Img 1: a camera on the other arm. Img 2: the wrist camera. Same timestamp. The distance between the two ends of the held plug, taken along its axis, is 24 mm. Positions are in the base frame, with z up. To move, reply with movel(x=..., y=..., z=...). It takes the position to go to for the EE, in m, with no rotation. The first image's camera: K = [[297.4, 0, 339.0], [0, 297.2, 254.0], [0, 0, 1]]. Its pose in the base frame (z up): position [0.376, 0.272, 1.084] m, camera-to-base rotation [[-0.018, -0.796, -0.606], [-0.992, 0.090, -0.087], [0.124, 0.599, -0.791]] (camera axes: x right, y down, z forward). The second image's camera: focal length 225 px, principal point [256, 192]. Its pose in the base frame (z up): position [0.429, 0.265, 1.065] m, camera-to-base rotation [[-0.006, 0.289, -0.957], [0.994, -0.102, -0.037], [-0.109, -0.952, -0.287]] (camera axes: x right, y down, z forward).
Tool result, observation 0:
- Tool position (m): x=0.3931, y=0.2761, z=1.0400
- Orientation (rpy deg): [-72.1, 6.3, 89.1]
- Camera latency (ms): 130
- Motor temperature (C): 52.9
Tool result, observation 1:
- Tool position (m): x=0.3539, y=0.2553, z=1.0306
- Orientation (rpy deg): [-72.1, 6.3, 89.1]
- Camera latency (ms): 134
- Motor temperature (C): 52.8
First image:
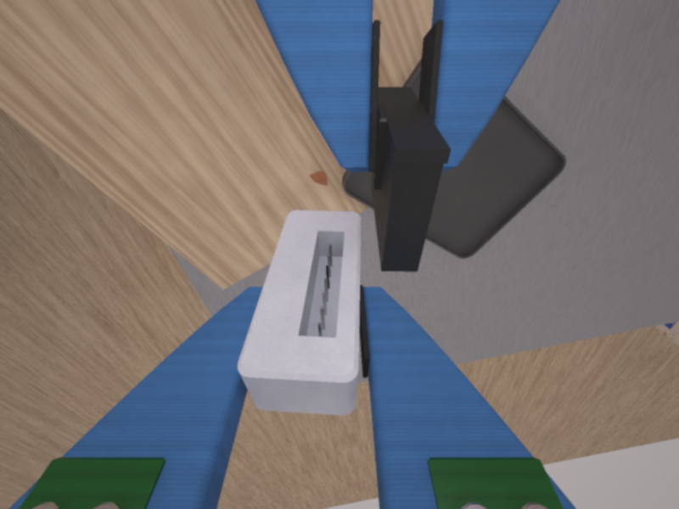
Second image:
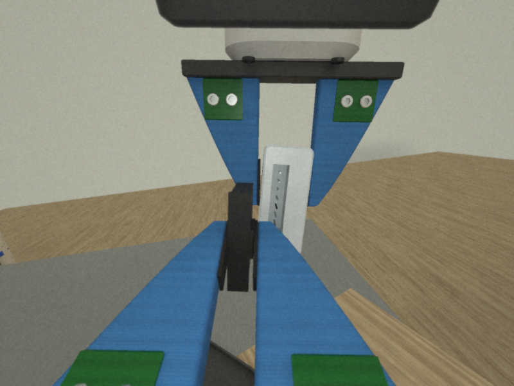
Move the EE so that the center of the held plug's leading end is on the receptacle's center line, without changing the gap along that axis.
movel(x=0.3535, y=0.2708, z=1.0351)
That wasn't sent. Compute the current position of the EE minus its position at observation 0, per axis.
x=-0.0392, y=-0.0208, z=-0.0094
